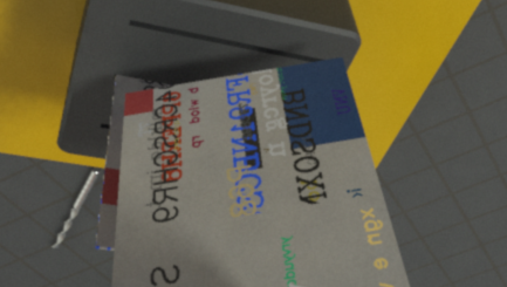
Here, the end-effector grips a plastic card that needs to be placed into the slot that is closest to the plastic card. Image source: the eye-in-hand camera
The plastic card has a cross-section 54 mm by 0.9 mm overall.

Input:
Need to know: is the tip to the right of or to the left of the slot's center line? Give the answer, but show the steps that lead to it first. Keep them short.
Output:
Tip at [234, 76], slot at [234, 44]
Gap along the axis ≈ 11.0 mm
Pushed straight in, it lands at [231, 47]
Its miss has a component of 3.4 px left
Scale that way ≈ 3.88 px/mm
Offset = 3.4 / 3.88 = 0.9 mm
Answer: Left
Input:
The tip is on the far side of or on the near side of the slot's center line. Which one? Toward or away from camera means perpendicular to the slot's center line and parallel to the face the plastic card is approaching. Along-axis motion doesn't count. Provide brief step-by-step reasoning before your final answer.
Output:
Tip at [234, 76], slot at [234, 44]
Gap along the axis ≈ 11.0 mm
Pushed straight in, it lands at [231, 47]
Its miss has a component of 3.2 px to the far side
Scale that way ≈ 2.99 px/mm
Offset = 3.2 / 2.99 = 1.1 mm
Answer: Far side
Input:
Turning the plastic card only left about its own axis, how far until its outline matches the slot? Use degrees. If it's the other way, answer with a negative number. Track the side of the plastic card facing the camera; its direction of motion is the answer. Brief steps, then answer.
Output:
Across its tip, its midline runs from [131, 93] to [336, 58]
Matched to the slot, that would run from [130, 57] to [329, 93]
So it's rolled about 26° left
Answer: -26
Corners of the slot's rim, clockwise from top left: [132, 20], [331, 61], [329, 65], [131, 25]
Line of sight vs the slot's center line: 40°
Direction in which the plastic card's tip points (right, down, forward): [-0.10, -0.61, 0.79]
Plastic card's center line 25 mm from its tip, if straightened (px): [240, 153]
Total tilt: 1°
